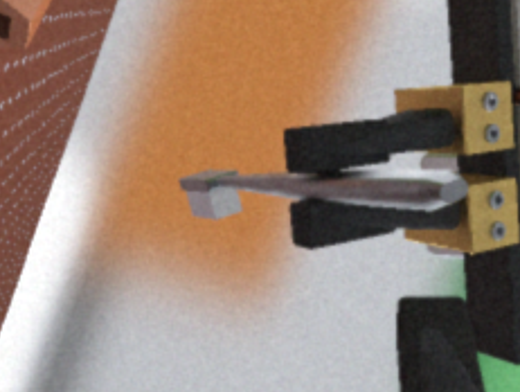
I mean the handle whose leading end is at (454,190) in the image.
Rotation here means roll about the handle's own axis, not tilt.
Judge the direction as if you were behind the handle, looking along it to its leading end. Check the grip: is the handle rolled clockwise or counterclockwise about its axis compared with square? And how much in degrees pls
9° clockwise
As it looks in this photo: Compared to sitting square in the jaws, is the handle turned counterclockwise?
Yes
